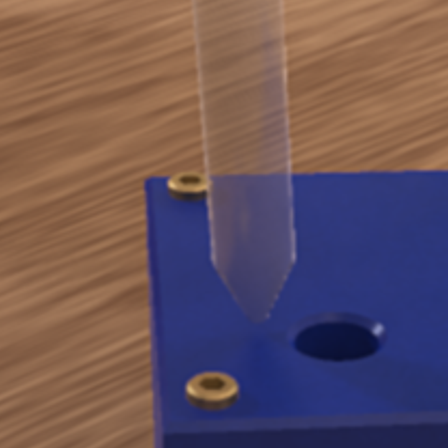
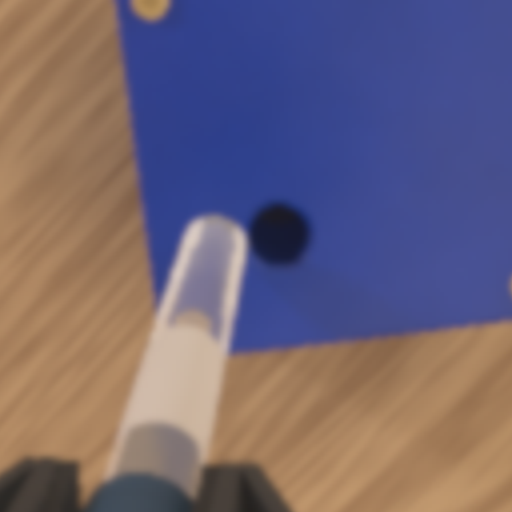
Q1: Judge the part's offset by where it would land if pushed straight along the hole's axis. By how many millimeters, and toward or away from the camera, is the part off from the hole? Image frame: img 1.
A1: 1.5 mm away from the camera.
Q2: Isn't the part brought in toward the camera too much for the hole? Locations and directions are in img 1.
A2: No
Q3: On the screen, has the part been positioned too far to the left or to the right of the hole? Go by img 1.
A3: It has been positioned too far to the left.
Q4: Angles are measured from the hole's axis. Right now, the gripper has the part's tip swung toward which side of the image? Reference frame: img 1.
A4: Right
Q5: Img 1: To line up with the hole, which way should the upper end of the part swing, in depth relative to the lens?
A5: Away from the lens
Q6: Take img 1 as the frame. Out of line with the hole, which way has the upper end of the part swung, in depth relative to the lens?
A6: Toward the lens
